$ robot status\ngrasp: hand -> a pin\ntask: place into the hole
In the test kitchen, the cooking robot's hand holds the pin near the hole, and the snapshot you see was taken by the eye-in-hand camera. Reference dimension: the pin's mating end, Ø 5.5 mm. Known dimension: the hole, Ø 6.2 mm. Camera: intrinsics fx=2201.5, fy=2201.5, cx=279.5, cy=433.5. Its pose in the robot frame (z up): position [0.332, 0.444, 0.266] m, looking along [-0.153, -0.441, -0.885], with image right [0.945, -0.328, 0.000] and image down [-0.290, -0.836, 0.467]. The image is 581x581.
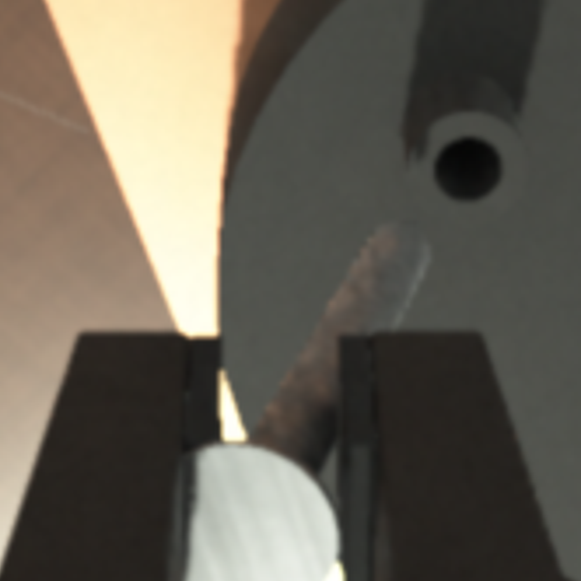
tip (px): (413, 224)
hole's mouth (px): (468, 169)
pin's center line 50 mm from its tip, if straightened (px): (452, 502)
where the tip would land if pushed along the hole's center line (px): (410, 206)

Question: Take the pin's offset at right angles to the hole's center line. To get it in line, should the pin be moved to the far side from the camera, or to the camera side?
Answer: To the camera side, 2.5 mm.

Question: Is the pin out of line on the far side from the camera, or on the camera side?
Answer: On the far side from the camera, 2.5 mm.

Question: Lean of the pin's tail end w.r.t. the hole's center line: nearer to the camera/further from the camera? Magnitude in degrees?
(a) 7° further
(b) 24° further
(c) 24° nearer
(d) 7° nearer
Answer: d

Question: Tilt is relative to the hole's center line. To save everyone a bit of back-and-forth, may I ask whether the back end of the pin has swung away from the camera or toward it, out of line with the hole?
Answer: Toward

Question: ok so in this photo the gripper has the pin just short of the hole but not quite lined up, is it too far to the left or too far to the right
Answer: too far to the left

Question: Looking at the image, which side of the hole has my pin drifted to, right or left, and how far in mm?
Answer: Left, 5.6 mm

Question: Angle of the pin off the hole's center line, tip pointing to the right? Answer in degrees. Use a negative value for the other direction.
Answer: 11

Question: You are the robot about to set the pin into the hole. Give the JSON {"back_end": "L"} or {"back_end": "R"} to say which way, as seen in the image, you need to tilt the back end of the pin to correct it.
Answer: {"back_end": "R"}

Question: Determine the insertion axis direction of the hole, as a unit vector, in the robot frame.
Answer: [0.00, 0.00, -1.00]

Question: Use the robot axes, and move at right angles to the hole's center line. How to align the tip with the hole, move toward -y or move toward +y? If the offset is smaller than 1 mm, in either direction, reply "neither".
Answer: +y

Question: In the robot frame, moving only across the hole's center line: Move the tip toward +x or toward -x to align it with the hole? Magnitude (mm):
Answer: +x, 5.9 mm

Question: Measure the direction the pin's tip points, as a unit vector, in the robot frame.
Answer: [0.18, -0.15, -0.97]
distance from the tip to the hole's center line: 6.2 mm
